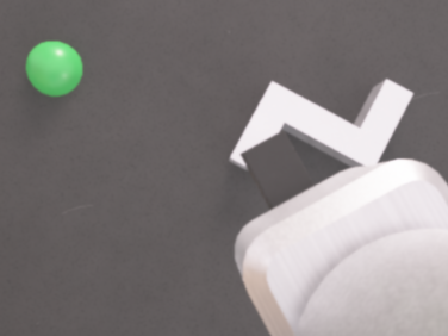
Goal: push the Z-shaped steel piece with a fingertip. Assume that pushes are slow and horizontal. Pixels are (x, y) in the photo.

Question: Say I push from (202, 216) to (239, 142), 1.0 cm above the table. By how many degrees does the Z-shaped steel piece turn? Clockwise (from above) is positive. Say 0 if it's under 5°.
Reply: 12
